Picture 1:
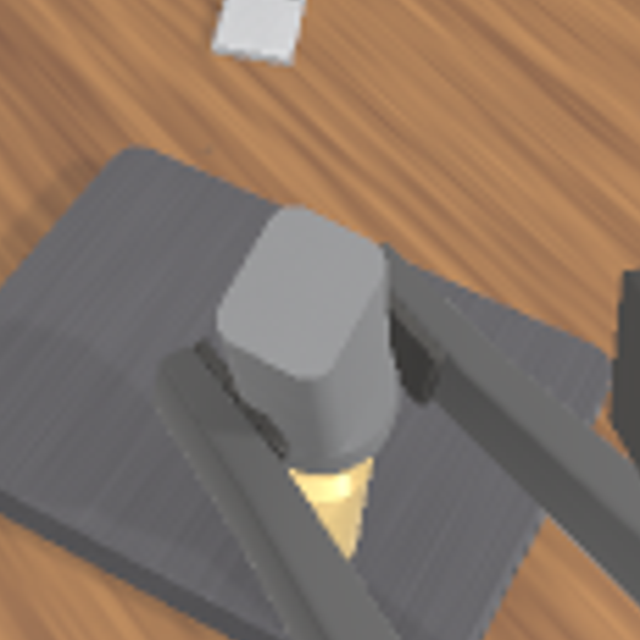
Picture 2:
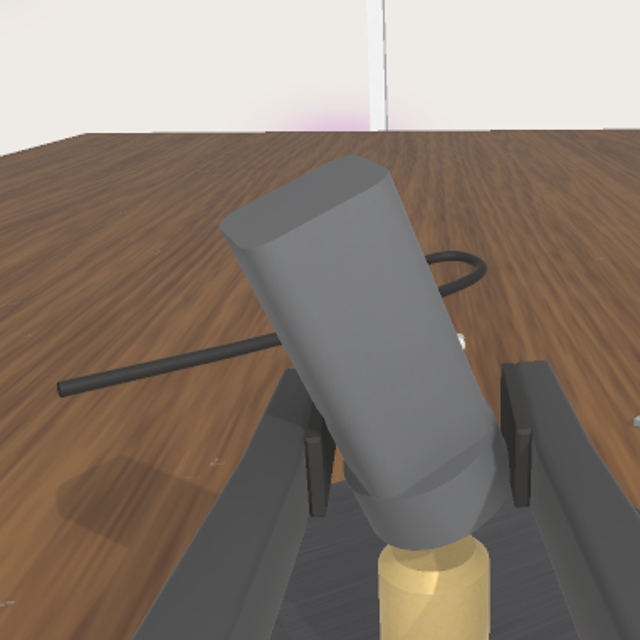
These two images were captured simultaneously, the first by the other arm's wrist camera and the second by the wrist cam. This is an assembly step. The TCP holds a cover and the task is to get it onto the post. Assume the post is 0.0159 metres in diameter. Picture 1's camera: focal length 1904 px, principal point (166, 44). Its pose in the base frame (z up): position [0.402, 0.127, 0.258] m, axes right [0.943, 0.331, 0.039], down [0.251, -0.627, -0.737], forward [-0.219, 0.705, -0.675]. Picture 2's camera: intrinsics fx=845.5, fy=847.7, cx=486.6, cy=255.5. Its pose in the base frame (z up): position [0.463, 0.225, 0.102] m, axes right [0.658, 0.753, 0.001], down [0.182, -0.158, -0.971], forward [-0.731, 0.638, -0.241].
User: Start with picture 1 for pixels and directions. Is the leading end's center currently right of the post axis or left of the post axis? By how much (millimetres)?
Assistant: left, 0.7 mm
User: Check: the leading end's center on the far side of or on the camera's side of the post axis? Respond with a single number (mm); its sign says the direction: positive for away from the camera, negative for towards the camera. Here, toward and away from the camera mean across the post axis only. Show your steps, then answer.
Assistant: Picture 1: leading end at (319, 398), post at (317, 446)
Picture 2: leading end at (441, 489), post at (433, 546)
Let g be the gap along the axis, d the offset away from picture 1's camera, and s the offset to the right in picture 1
s ≈ -0.7 mm
In picture 1 it looks 6.6 mm out along the axis: 0.59 g + 0.81 d = 6.6
In picture 2 it looks 7.8 mm out along the axis: 0.84 g + 0.39 d - 0.38 s = 7.8
Solving: g = 7.8 mm, d = 2.4 mm
=> 2.4
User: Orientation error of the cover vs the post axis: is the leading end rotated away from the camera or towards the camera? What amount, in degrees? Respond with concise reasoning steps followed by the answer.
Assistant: Leading end at (319, 398)
30 mm back along its center line: (308, 335)
If it were straight, that would be at (341, 259)
The difference has a component of 68.7 px towards the camera
At about 5.9 px/mm, that's 68.7 / 5.9 = 11.6 mm
Its upper end leans asin(11.6 / 30) = 23° that way, so its leading end points away from the camera
=> away, 23°
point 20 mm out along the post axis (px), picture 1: (331, 359)
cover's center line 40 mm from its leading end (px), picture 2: (330, 256)
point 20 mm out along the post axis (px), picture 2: (431, 416)
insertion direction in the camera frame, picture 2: [0.00, 0.97, 0.24]
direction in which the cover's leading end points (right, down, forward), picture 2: [0.31, 0.83, 0.46]
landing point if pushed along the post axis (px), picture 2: (442, 537)
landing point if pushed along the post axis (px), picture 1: (314, 430)
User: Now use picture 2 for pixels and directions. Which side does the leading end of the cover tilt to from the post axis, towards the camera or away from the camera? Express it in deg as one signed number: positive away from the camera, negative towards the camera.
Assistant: 14
